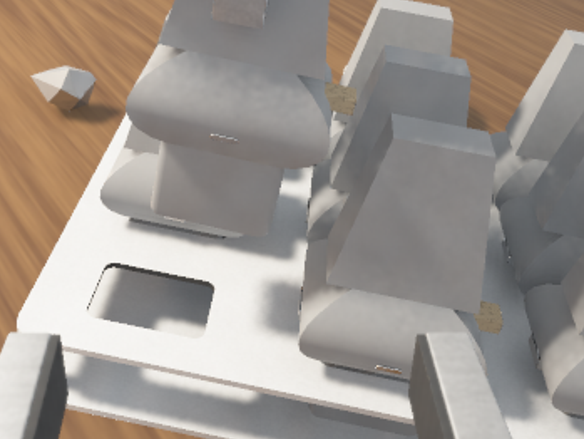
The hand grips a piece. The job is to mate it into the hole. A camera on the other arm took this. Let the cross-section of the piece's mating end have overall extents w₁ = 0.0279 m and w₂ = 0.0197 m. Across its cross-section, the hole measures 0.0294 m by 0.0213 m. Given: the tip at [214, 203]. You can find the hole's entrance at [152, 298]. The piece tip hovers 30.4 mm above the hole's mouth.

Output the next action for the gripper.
Move the piece 11.4 mm left and 1.0 mm toward the camera. Then push it straight in.
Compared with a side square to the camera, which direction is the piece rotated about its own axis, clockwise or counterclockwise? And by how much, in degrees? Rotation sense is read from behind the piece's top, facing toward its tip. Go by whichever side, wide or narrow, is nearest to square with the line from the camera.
2° clockwise
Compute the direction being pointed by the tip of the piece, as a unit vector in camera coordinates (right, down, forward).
[-0.18, 0.89, 0.42]
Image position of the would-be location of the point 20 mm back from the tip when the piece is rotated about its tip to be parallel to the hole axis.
[226, 131]
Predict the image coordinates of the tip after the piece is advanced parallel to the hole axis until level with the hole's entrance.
[197, 302]
